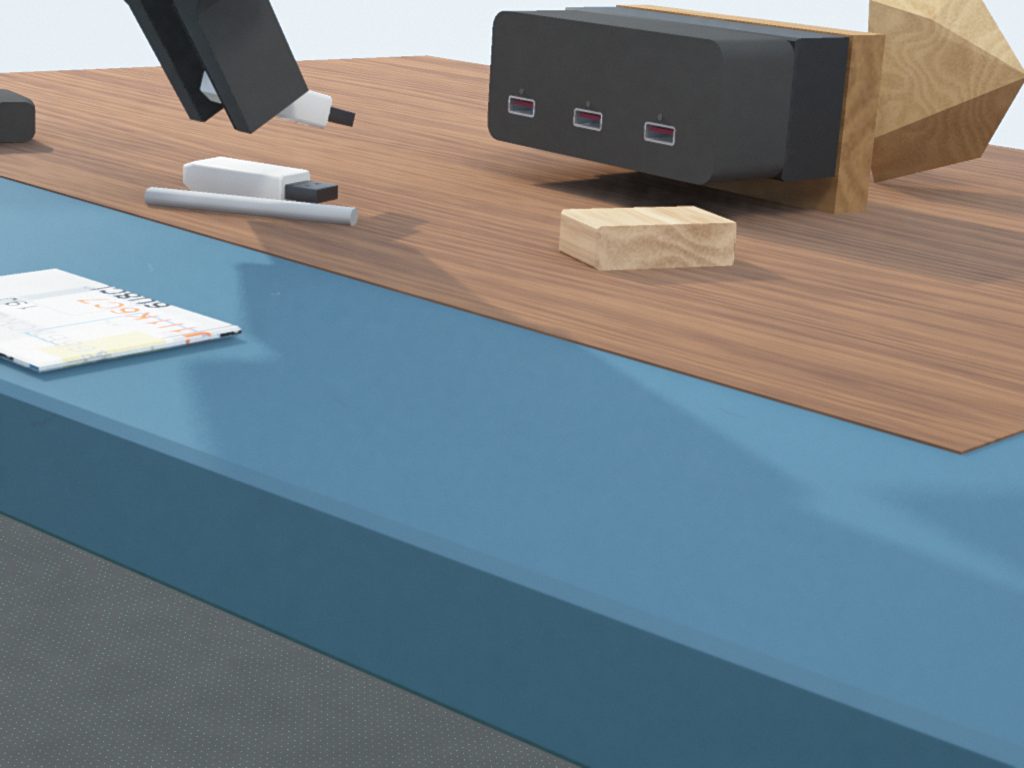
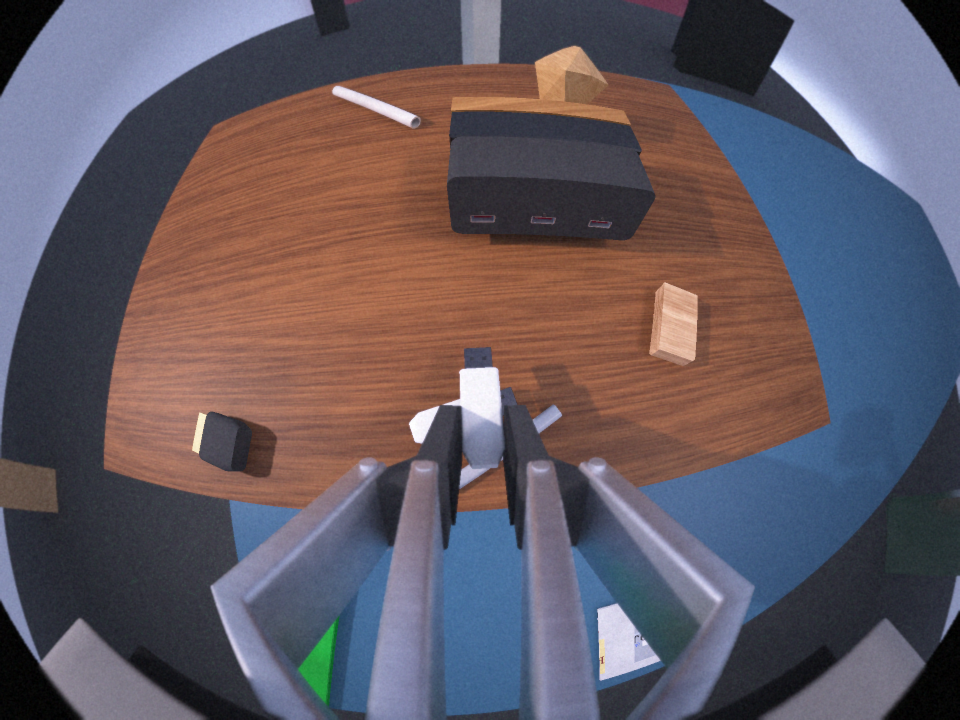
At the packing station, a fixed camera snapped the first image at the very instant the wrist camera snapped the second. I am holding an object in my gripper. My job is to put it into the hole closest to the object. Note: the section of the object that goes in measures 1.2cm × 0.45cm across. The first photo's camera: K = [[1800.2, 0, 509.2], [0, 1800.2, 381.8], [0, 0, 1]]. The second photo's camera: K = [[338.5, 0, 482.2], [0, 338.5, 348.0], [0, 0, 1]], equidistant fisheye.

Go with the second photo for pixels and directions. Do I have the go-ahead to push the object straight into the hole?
Not yet. Swing the object's back end 3° left and 15° farther from the camera, pivoting on its tip. Shift the object 2.3 mm right and 1.0 mm closer to the camera. Then push it straight in.
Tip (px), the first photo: [342, 117]
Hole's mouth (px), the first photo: [521, 106]
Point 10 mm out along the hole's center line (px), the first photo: [499, 107]
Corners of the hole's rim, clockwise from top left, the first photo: [510, 97], [533, 101], [532, 115], [509, 110]
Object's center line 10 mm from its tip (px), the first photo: [318, 111]
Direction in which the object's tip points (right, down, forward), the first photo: [0.67, 0.09, 0.73]
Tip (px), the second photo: [477, 350]
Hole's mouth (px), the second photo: [482, 218]
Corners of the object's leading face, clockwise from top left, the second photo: [463, 348], [491, 346], [490, 352], [464, 353]
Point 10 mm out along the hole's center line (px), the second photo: [482, 233]
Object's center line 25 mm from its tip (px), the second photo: [480, 401]
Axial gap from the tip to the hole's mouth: 74.4 mm
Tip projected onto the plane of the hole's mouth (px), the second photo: [478, 219]
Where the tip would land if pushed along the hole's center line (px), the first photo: [516, 108]
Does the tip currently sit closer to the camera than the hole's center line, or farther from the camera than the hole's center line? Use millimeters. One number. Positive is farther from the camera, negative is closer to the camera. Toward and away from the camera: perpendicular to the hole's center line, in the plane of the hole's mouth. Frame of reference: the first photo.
2.5
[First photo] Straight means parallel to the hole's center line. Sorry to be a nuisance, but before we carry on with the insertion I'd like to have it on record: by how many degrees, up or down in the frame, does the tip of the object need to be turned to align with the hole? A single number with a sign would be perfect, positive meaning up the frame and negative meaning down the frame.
+14°
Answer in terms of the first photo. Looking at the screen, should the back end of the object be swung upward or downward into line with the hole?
downward
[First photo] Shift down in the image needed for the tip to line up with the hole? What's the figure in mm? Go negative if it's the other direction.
-0.6
